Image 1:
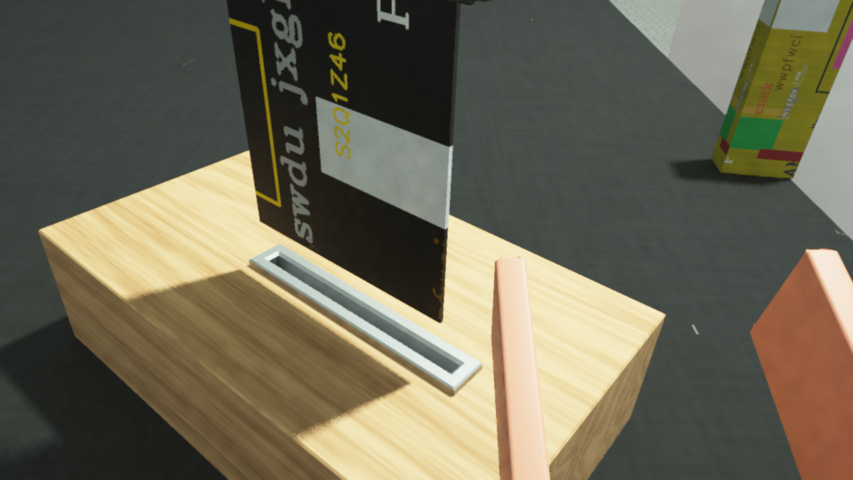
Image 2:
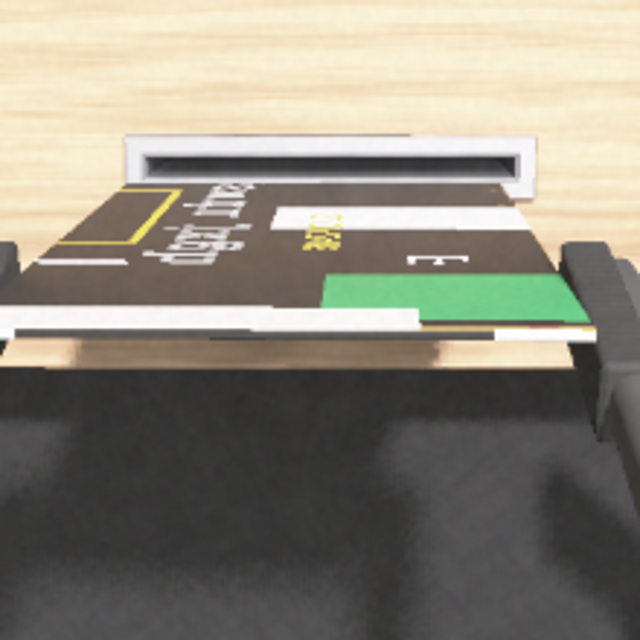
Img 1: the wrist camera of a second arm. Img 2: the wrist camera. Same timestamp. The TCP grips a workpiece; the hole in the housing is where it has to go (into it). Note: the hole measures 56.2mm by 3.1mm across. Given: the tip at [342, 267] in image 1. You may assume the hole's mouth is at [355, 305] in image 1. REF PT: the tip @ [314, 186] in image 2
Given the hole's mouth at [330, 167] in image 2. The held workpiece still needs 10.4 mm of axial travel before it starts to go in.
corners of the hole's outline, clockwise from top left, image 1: [268, 258], [278, 253], [460, 363], [451, 371]
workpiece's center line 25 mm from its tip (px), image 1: [335, 163]
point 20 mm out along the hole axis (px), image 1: [354, 230]
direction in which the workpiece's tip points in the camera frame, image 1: [-0.03, 0.82, 0.57]
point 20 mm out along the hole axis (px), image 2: [327, 182]
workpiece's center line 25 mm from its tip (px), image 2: [306, 214]
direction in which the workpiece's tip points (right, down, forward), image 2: [0.01, -0.20, 0.98]
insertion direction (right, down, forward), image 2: [0.00, -0.17, 0.99]
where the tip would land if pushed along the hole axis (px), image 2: [316, 178]
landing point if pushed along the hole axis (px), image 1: [343, 304]
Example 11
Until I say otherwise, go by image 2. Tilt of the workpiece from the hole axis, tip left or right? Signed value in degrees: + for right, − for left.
1
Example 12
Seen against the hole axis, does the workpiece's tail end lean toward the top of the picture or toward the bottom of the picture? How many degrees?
down, 2°
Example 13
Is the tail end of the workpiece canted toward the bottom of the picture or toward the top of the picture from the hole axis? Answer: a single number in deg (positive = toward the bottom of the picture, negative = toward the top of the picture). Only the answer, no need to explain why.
2
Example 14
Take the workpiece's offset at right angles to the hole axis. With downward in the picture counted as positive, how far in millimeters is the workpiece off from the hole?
+1.6 mm
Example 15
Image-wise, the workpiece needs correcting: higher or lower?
Higher
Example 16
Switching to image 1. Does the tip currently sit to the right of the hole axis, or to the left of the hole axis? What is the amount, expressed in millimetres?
left, 2.7 mm
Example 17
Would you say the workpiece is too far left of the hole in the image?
Yes
